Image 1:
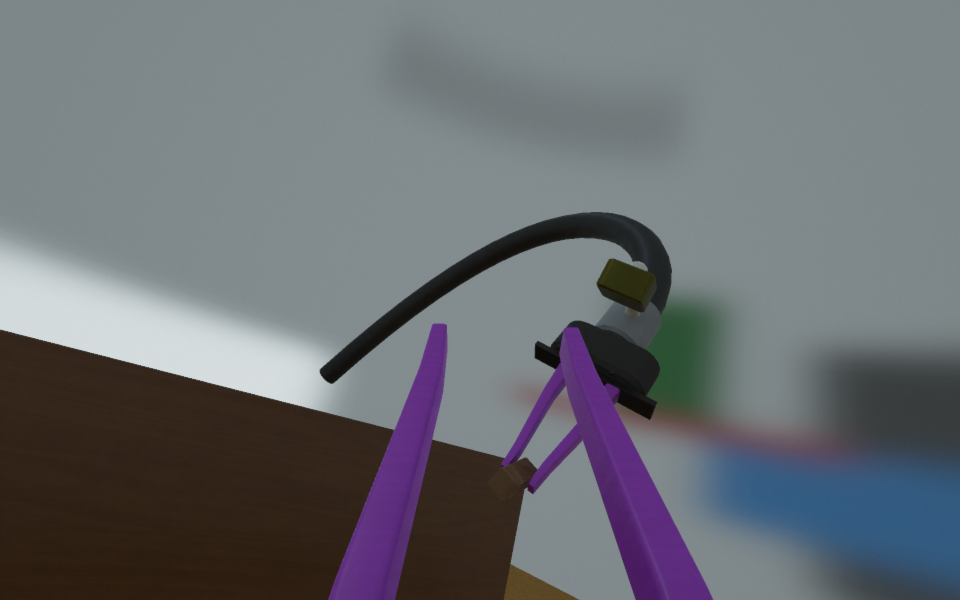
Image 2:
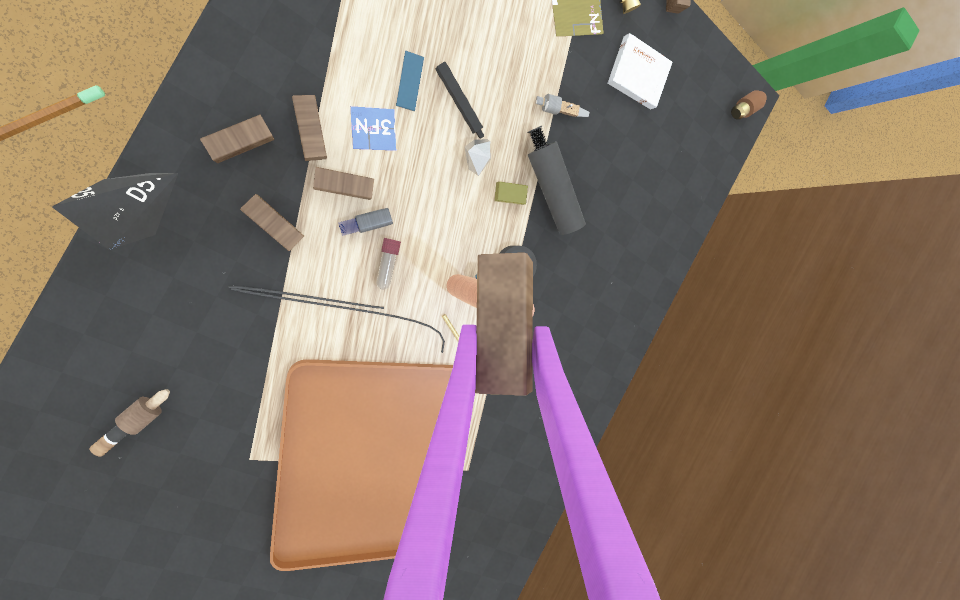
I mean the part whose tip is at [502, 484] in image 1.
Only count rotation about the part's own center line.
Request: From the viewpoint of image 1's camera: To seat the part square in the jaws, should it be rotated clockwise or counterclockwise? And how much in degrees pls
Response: 15 degrees counterclockwise
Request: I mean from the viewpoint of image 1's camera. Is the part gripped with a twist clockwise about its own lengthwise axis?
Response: Yes
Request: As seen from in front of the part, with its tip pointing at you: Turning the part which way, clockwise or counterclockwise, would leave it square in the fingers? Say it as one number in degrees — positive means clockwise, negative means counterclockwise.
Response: -15
